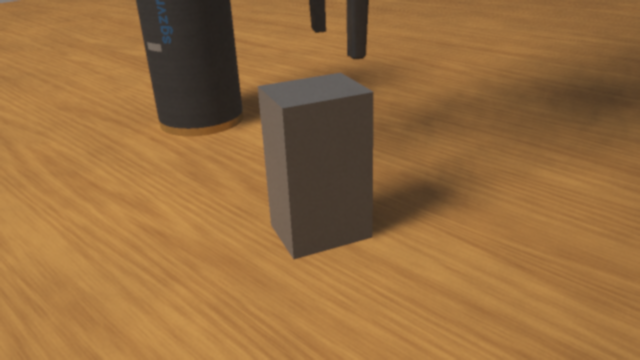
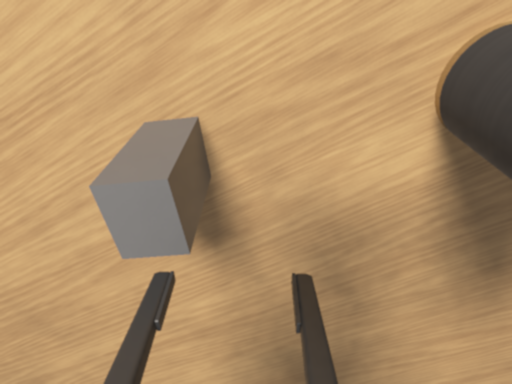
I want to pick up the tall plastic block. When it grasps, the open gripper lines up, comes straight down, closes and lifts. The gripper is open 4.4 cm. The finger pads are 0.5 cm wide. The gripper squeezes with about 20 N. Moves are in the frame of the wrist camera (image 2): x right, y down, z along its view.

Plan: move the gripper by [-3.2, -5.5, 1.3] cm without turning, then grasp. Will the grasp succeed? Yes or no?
No

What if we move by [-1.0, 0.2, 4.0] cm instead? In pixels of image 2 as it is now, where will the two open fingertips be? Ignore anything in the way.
[174, 258] and [262, 260]

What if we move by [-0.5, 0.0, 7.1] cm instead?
[196, 244] and [270, 245]
